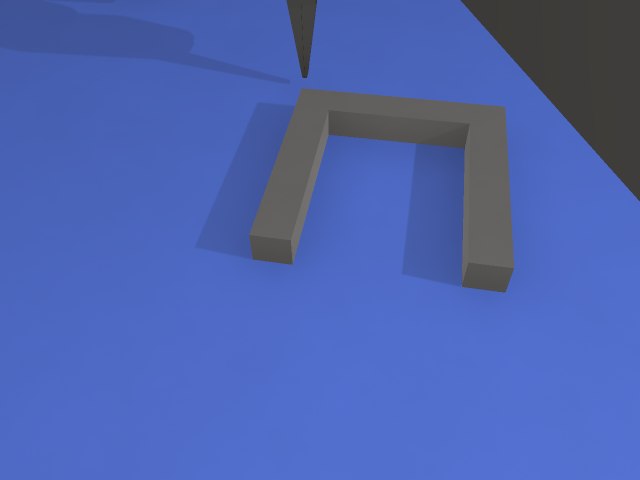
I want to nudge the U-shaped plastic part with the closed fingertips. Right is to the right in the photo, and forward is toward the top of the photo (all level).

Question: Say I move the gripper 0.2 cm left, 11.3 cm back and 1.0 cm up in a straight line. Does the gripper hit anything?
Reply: Yes.
